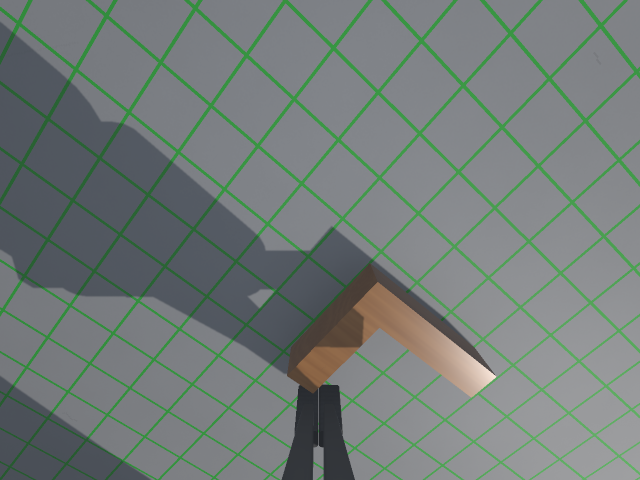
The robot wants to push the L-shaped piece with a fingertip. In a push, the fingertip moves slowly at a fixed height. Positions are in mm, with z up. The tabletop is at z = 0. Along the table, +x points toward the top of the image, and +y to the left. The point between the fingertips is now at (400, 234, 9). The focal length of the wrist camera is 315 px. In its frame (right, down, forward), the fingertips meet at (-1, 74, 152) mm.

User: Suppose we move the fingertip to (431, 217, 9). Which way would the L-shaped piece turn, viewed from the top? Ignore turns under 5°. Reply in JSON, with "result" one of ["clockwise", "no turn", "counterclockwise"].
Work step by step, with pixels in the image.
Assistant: The push goes from (318, 392) to (354, 337).
In the image, it goes mostly up.
The center of mass is at (386, 332).
The push's line passes left of the center of mass.
Pushing up, left of the center of mass, turns it clockwise.
Answer: {"result": "clockwise"}
